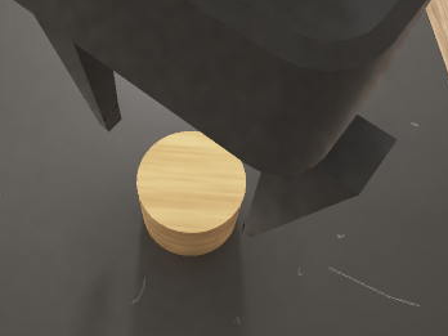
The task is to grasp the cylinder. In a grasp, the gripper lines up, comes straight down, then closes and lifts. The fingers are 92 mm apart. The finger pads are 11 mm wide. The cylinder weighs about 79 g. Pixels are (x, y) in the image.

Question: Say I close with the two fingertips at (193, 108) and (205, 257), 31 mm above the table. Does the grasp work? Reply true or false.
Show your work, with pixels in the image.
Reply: Way in: clear.
The fingers overlap it by 18 mm from their tips.
Width at the pads: 58 mm
Once gripped, the pads press on it head-on.
Weight: about 79 g
Center of mass: (190, 195), 5 mm horizontally from the middle of where it's gripped
The pads can hold that.
Answer: true
